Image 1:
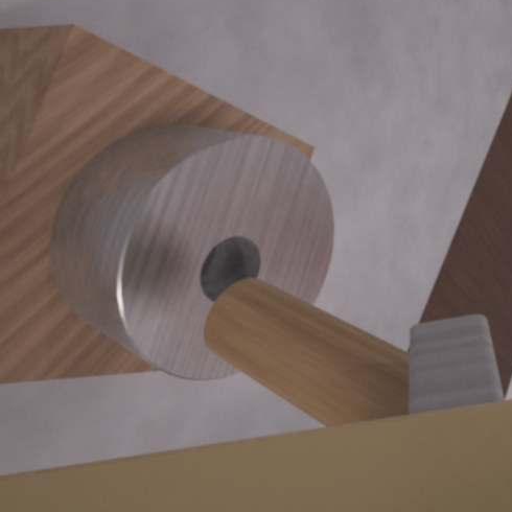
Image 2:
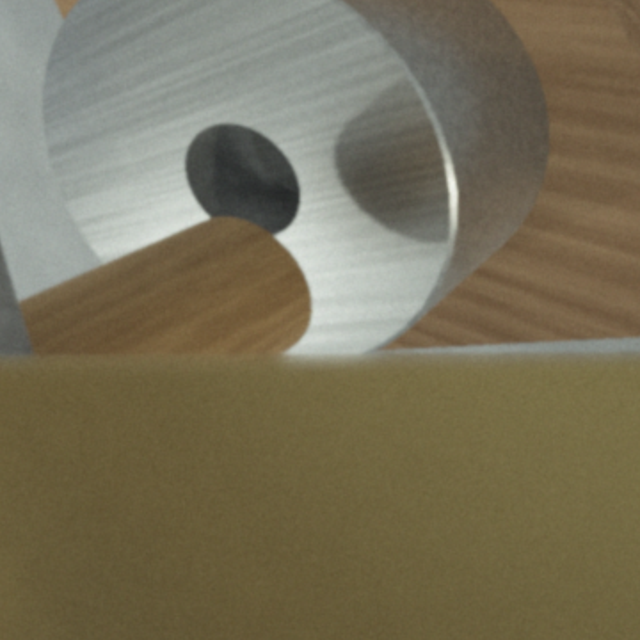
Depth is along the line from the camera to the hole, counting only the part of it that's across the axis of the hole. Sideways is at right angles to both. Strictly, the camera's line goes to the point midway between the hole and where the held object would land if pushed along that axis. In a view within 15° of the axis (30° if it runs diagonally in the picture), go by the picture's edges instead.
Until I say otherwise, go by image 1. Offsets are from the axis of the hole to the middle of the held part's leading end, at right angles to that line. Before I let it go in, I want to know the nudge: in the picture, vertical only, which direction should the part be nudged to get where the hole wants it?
Up
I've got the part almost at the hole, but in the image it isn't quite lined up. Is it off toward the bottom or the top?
bottom
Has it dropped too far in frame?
Yes
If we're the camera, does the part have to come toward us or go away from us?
away from us
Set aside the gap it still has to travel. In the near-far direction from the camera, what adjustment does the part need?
Move it farther from the camera.
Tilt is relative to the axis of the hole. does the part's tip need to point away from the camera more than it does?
yes
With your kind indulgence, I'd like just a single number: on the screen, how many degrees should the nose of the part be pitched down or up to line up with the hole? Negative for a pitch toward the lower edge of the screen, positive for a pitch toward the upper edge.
-3°
